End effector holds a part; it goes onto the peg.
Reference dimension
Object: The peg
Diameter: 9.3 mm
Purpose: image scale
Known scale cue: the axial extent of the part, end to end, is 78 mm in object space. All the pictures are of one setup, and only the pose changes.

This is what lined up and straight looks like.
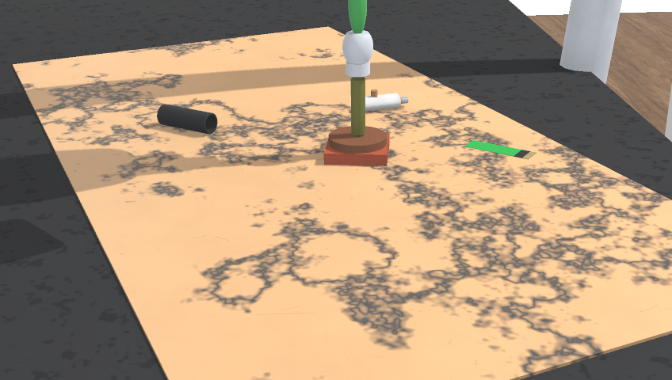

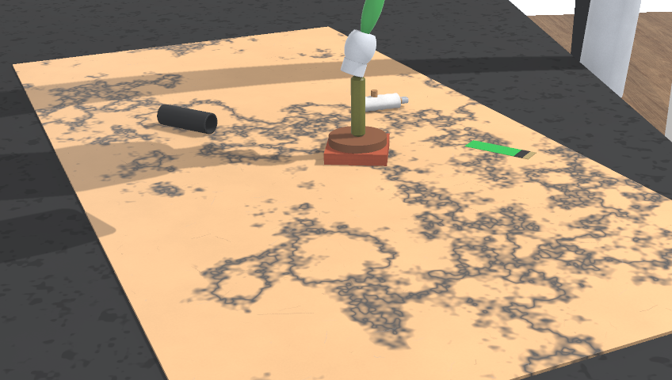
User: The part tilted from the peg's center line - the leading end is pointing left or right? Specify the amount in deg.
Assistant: left, 18°
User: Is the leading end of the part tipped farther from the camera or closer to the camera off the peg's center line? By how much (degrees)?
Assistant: closer, 10°
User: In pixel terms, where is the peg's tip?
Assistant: (358, 76)
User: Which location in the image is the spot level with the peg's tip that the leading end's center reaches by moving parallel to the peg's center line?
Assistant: (351, 77)
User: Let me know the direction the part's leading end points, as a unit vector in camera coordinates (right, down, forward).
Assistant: [-0.30, 0.93, 0.22]

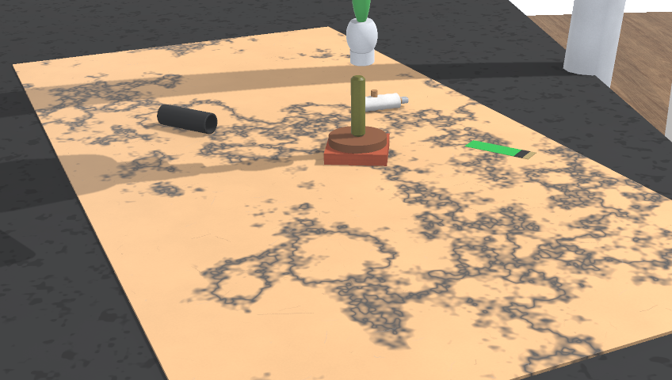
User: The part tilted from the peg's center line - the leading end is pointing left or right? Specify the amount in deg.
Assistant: right, 1°
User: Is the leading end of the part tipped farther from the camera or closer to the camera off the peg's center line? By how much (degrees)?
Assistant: farther, 5°
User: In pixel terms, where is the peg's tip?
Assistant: (358, 76)
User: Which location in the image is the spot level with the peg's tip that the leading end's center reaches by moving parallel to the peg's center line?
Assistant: (362, 78)
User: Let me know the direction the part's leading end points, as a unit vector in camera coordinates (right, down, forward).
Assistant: [0.03, 0.88, 0.47]

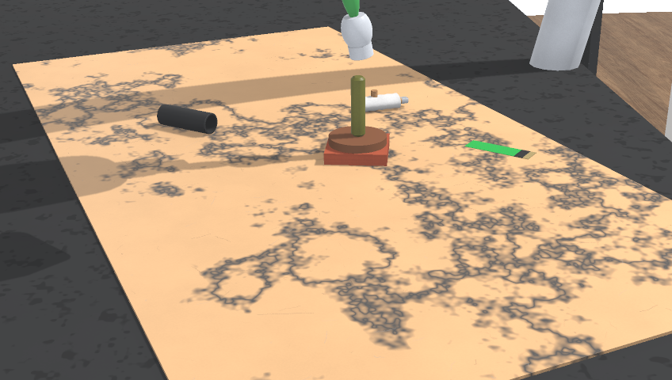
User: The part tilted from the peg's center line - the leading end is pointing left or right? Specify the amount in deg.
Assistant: right, 10°
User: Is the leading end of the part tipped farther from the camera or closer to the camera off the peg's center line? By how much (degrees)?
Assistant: farther, 5°
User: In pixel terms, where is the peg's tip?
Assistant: (358, 76)
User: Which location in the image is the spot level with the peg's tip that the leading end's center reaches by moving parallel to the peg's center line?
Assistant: (361, 75)
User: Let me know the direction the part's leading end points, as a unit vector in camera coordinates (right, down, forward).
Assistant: [0.20, 0.87, 0.46]

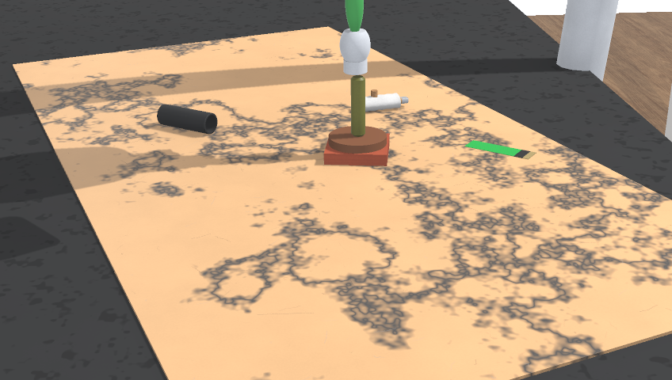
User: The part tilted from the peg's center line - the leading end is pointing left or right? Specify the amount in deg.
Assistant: right, 1°
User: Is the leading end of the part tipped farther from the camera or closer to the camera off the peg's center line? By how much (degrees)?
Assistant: 0°
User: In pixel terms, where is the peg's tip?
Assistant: (358, 76)
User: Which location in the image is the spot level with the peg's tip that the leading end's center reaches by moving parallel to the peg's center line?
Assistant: (355, 75)
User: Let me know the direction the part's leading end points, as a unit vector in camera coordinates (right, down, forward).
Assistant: [0.02, 0.92, 0.40]

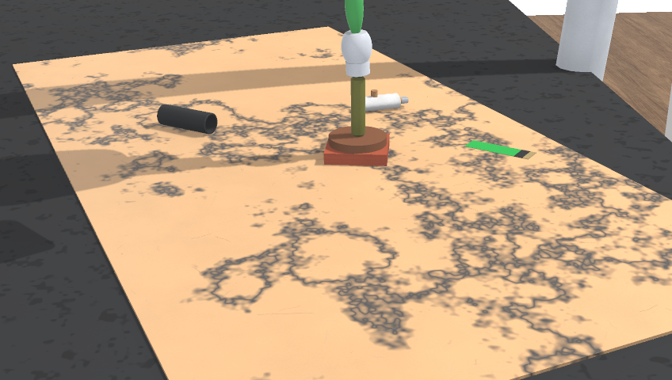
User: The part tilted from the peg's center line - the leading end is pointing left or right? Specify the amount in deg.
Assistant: right, 3°
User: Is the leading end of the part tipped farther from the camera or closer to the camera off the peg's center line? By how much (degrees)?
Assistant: farther, 1°
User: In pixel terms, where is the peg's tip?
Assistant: (358, 76)
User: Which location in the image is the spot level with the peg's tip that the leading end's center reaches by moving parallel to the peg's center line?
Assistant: (358, 76)
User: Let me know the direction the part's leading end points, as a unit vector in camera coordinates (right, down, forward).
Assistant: [0.07, 0.91, 0.41]

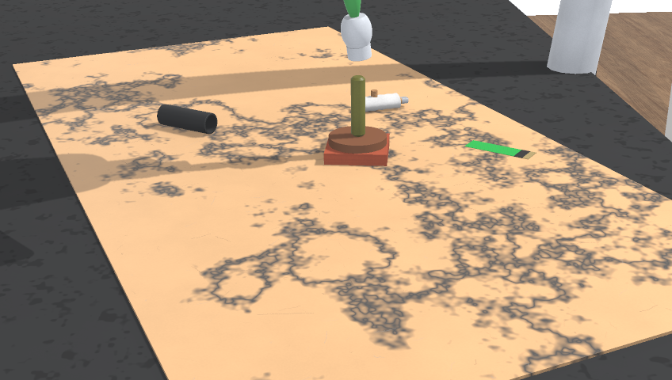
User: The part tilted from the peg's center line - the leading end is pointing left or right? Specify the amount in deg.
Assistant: right, 7°
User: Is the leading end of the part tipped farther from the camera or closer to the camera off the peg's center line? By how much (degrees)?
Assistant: farther, 5°
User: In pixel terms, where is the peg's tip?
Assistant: (358, 76)
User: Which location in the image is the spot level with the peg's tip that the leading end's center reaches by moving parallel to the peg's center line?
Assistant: (360, 76)
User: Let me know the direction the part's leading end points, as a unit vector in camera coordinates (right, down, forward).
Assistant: [0.14, 0.88, 0.46]

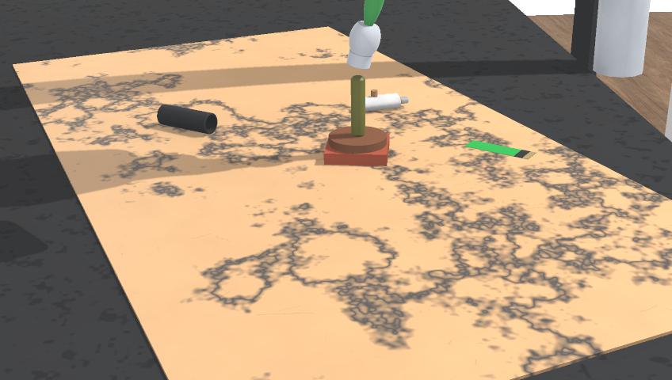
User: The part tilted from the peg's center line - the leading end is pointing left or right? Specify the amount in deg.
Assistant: left, 14°
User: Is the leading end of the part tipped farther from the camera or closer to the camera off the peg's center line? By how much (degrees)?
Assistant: farther, 3°
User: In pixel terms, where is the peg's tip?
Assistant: (358, 76)
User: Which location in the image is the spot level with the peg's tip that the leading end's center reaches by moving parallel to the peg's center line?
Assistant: (358, 76)
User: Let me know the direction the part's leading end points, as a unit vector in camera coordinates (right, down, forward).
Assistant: [-0.22, 0.87, 0.44]
